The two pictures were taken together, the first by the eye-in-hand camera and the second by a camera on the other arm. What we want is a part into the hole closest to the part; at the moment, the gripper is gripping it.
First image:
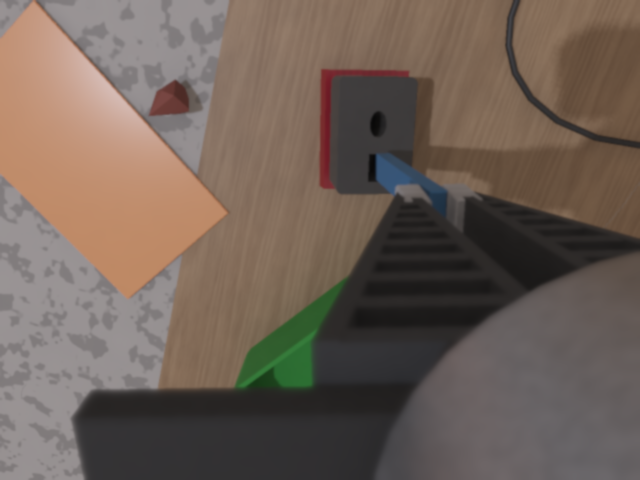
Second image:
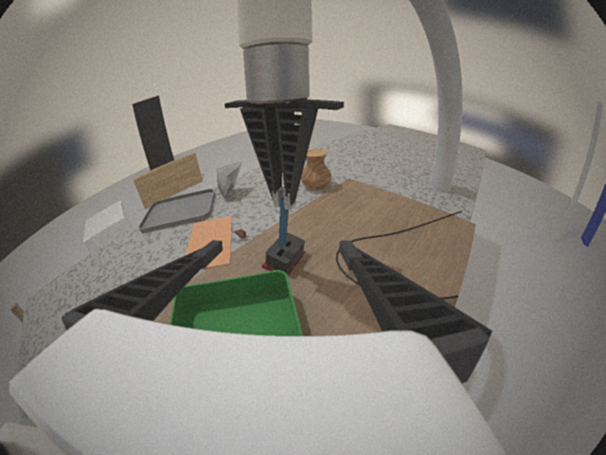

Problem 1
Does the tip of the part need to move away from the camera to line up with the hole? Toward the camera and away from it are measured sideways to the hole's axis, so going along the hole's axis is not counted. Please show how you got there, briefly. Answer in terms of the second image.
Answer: The second image: tip at (282, 245), hole at (280, 252)
The first image: tip at (382, 166), hole at (376, 168)
Let g be the gap along the axis, d the offset away from the second image's camera, and s the offset to the right in the second image
s ≈ 1.7 mm
In the second image it looks 9.7 mm out along the axis: 0.67 g + 0.74 d = 9.7
In the first image it looks 1.7 mm out along the axis: 0.29 g - 0.89 d + 0.35 s = 1.7
Solving: g = 11.7 mm, d = 2.6 mm
Answer: No
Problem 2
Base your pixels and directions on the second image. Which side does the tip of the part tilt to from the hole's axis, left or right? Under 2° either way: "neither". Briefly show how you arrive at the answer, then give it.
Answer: Tip at (282, 245)
50 mm back along its center line: (284, 216)
If it were straight, that would be at (284, 217)
The difference has a component of 0.2 px left
At about 0.82 px/mm, that's 0.2 / 0.82 = 0.2 mm
Its rear end leans asin(0.2 / 50) = 0° that way
Answer: neither
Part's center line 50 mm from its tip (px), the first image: (413, 190)
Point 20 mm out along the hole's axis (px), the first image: (386, 176)
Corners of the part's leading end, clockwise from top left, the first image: (377, 154), (387, 154), (387, 177), (377, 178)
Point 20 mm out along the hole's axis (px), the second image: (281, 242)
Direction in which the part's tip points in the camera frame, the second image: [-0.09, 0.75, 0.65]
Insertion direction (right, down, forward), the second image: [-0.09, 0.74, 0.66]
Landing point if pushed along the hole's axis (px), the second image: (282, 251)
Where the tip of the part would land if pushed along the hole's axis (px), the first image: (376, 161)
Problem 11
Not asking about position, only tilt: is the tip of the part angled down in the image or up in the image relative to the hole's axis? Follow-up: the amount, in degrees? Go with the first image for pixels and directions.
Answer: 0°
